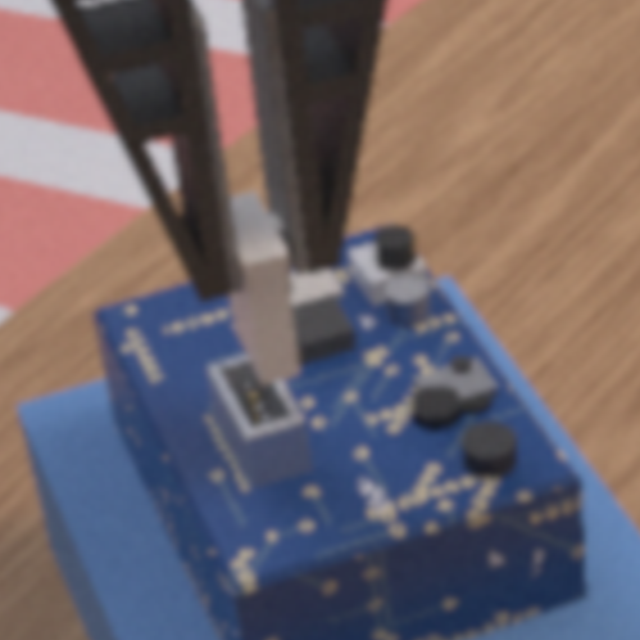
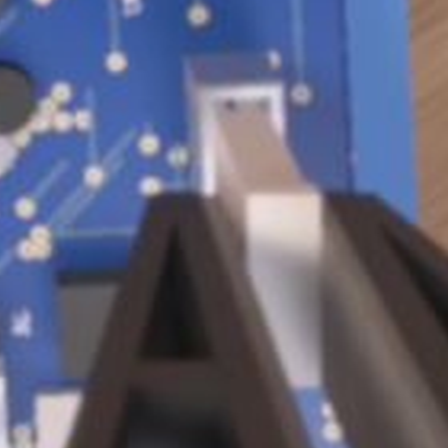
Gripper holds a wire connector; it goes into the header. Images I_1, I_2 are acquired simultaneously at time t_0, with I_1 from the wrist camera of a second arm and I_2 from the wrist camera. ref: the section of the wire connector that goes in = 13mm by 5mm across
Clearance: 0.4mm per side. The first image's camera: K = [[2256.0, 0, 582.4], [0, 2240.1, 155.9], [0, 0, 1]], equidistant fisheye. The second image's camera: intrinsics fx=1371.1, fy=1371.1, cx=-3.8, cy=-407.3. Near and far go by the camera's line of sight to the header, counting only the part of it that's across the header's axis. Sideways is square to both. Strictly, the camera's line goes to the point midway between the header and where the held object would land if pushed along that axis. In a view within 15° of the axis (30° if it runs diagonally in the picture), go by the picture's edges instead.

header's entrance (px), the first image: (254, 391)
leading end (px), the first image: (266, 351)
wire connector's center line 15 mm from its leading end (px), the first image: (254, 258)
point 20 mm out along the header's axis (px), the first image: (236, 270)
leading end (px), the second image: (239, 180)
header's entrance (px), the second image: (244, 169)
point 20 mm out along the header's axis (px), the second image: (288, 272)
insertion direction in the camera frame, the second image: [0.00, 0.00, 1.00]
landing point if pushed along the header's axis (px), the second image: (225, 145)
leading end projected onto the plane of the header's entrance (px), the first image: (273, 398)
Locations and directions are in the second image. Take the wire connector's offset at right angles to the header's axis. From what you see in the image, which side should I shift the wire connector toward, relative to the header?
The right
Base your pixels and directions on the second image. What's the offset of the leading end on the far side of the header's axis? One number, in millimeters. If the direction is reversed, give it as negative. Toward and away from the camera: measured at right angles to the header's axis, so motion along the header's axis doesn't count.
-2.8
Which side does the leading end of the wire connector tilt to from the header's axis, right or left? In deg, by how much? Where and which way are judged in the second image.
0 deg
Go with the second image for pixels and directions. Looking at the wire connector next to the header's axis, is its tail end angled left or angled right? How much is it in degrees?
0 deg
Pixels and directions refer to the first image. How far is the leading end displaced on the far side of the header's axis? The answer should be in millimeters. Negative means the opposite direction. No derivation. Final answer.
-1.9
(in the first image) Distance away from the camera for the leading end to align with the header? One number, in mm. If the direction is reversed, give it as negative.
1.9
